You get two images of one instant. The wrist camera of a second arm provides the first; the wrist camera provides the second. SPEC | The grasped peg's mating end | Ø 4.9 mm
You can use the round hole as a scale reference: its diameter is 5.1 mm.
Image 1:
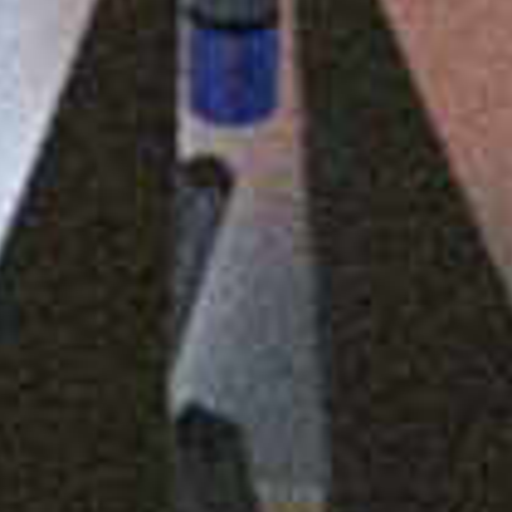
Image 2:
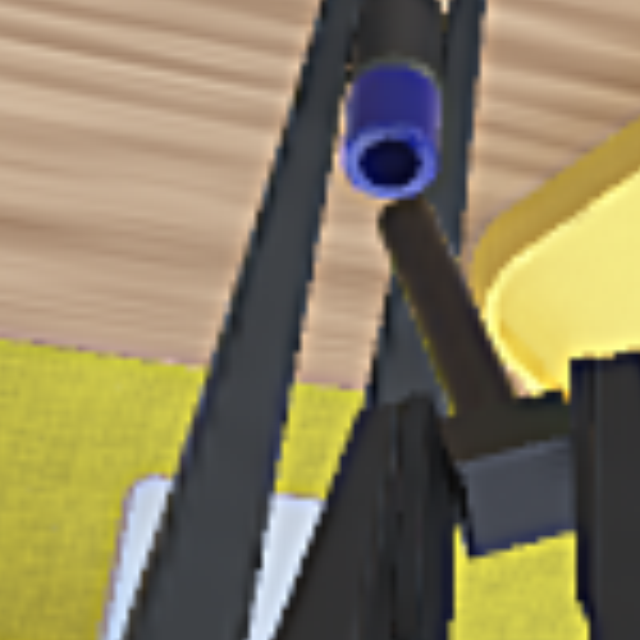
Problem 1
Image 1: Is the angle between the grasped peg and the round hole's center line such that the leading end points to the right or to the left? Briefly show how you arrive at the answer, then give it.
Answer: Leading end at [210, 167]
10 mm back along its center line: [180, 261]
If it were straight, that would be at [209, 274]
The difference has a component of 29.8 px to the left
At about 11.95 px/mm, that's 29.8 / 11.95 = 2.5 mm
Its tail end leans asin(2.5 / 10) = 14° that way, so its leading end points to the right
=> right
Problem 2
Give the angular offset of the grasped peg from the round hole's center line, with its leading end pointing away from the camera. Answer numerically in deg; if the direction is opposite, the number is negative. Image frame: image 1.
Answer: -7
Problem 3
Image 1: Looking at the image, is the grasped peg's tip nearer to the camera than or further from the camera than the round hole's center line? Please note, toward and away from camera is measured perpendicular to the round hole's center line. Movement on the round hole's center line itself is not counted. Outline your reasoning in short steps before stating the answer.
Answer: Image 1: leading end at [210, 167], round hole at [231, 105]
Image 2: leading end at [404, 216], round hole at [390, 164]
Let g be the gap along the axis, d the offset away from image 1's camera, and s the offset to the right in image 1
s ≈ -1.6 mm
In image 1 it looks 4.9 mm out along the axis: 0.87 g - 0.49 d = 4.9
In image 2 it looks 4.2 mm out along the axis: 0.6 g - 0.8 d - 0.08 s = 4.2
Solving: g = 4.8 mm, d = -1.5 mm
=> nearer
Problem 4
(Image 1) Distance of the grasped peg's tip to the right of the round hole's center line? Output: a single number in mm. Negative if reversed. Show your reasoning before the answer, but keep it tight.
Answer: Leading end at [210, 167], round hole at [231, 105]
Gap along the axis ≈ 4.9 mm
Pushed straight in, it lands at [211, 113]
Its miss has a component of 19.7 px to the left
Scale that way ≈ 12.24 px/mm
Offset = 19.7 / 12.24 = 1.6 mm
=> -1.6
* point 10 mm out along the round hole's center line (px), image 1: [229, 213]
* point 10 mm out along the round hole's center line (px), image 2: [384, 239]
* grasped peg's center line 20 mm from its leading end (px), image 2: [467, 362]
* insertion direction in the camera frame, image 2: [-0.01, -0.68, 0.73]
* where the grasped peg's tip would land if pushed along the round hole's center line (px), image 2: [406, 180]
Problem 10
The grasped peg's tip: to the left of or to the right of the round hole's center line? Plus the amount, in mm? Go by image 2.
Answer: 1.5 mm right
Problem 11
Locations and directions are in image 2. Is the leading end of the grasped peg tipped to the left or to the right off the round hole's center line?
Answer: left
